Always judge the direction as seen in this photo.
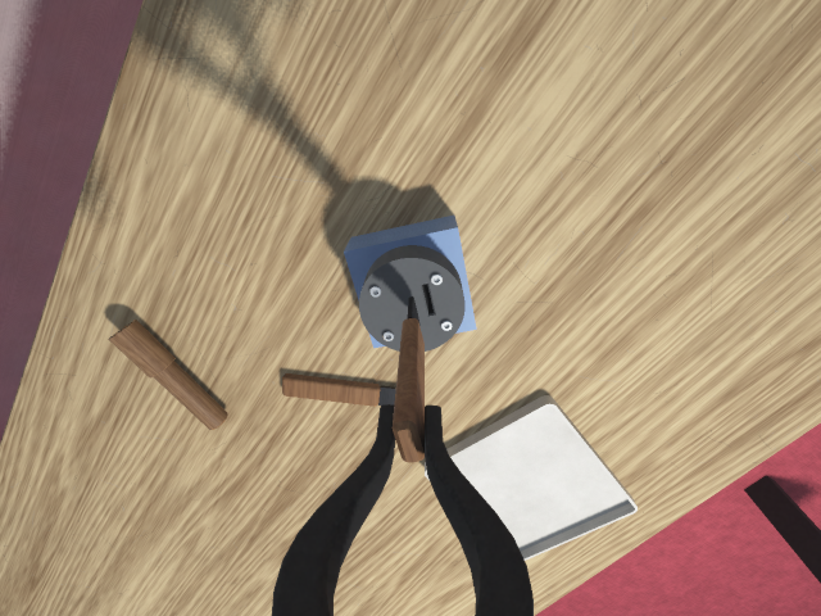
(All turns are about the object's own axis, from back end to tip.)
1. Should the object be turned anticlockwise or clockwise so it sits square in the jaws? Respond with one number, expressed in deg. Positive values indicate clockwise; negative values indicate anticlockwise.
13

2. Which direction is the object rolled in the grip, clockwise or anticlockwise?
Anticlockwise

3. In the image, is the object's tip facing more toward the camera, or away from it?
Away
